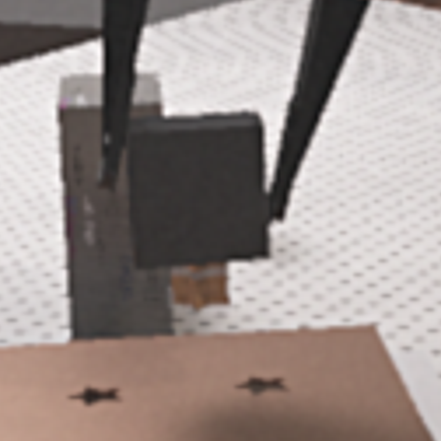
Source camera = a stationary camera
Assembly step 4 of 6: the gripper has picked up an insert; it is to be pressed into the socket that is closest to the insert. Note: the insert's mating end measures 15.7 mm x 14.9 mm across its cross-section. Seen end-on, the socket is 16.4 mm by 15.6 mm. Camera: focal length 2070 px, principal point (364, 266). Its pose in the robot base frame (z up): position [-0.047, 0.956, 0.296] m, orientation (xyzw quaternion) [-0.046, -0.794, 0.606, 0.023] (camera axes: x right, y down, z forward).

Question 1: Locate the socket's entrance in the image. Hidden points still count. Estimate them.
(262, 385)
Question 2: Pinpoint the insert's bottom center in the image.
(204, 302)
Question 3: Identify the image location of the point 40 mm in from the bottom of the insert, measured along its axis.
(195, 155)
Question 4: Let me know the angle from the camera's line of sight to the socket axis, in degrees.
71°
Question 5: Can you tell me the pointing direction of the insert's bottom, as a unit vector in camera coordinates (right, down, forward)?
[0.04, 0.96, 0.27]
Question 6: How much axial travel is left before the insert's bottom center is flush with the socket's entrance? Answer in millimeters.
23.2 mm
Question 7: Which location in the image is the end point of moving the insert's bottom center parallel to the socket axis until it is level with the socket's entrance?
(207, 385)
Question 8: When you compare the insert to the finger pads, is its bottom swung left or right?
Right
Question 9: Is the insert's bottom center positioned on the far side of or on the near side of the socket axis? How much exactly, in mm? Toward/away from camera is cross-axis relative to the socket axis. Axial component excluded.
Hard to tell from this view: somewhere between 8.0 mm to the near side and 4.0 mm to the far side. A closer look or another angle would help.
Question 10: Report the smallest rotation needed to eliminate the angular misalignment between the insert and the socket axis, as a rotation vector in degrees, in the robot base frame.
[0, -1, 0]
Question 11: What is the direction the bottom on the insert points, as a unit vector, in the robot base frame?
[-0.02, 0.00, -1.00]
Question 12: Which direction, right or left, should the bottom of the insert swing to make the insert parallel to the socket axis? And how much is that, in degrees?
Left, 1°
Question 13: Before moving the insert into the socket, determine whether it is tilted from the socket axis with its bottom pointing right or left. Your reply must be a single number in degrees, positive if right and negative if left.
1
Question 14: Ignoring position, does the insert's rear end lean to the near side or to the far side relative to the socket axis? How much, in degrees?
0°
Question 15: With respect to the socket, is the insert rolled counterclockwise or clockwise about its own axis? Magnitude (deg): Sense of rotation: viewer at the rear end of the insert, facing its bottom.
Hard to tell from this view: somewhere between 8° clockwise and 20° counterclockwise. I'd look again from closer, or from another side.
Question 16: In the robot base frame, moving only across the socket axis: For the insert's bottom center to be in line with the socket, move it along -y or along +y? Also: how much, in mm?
Hard to tell from this view: probably between 5.0 mm -y and 7.0 mm +y. I'd look again from closer, or from another side.
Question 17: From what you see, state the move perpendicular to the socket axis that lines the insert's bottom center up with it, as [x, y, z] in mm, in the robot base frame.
[-14.6, 2.3, 0.0]
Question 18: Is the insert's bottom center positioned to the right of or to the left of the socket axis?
Left
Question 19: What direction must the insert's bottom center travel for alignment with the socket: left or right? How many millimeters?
Right, 14.7 mm
